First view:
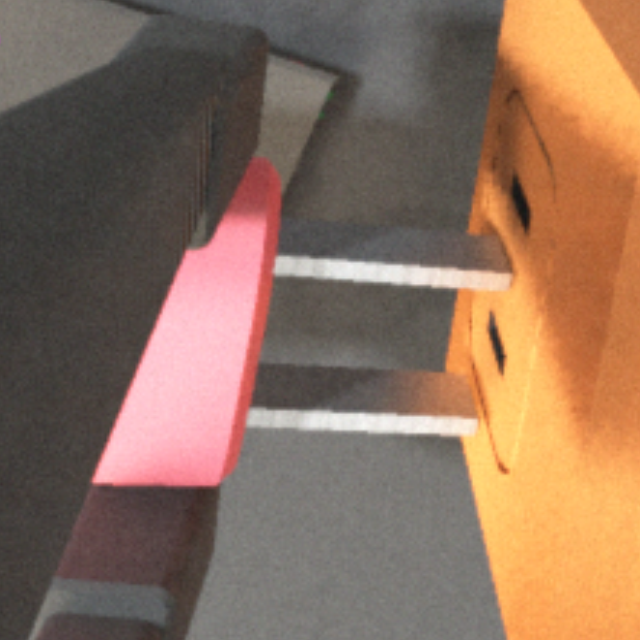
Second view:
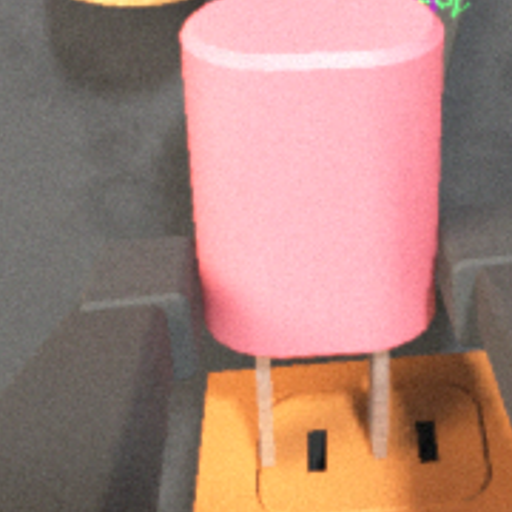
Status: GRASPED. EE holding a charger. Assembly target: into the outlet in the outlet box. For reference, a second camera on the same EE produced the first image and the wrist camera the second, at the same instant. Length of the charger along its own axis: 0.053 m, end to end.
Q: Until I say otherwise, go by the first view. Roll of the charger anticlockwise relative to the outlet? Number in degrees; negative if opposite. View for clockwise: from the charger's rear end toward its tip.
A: 3
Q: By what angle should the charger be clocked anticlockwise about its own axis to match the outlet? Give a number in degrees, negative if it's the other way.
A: -3
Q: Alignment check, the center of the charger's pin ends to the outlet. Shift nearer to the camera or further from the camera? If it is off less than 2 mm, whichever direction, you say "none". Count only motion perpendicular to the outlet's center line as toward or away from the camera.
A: Nearer
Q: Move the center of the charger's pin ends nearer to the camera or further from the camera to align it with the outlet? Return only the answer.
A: Nearer
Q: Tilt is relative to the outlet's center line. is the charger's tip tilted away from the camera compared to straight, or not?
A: yes
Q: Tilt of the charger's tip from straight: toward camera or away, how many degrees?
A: Away, 2°
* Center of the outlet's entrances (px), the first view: (508, 273)
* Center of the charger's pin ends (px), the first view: (490, 334)
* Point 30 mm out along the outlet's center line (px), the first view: (113, 266)
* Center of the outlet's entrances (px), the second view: (372, 446)
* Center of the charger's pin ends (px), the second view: (323, 446)
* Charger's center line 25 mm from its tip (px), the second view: (318, 265)
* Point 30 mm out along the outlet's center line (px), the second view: (353, 227)
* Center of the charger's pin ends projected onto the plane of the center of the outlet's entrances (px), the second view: (323, 449)
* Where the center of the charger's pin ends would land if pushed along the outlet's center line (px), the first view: (497, 334)
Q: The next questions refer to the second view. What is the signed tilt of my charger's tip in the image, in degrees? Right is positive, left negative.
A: -4°
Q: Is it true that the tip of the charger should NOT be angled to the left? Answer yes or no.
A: yes
